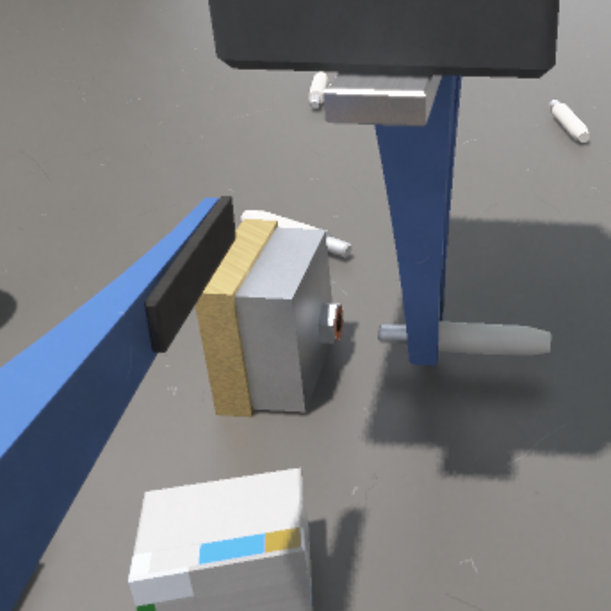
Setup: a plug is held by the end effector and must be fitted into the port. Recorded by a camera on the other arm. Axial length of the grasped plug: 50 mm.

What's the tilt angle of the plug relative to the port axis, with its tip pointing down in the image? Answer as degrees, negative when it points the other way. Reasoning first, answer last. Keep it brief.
Tip at [378, 333]
50 mm back along its center line: [549, 342]
If it were straight, that would be at [549, 342]
The difference has a component of 0.0 px up in the image
At about 3.48 px/mm, that's 0.0 / 3.48 = 0.0 mm
Its rear end leans asin(0.0 / 50) = 0° that way
=> 0
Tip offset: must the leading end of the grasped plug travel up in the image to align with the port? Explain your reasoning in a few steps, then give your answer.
Tip at [378, 333], port at [338, 323]
Gap along the axis ≈ 11.7 mm
Pushed straight in, it lands at [339, 331]
Its miss has a component of 8.2 px down in the image
Scale that way ≈ 3.43 px/mm
Offset = 8.2 / 3.43 = 2.4 mm
=> Yes
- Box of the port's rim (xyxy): [336, 312, 341, 333]
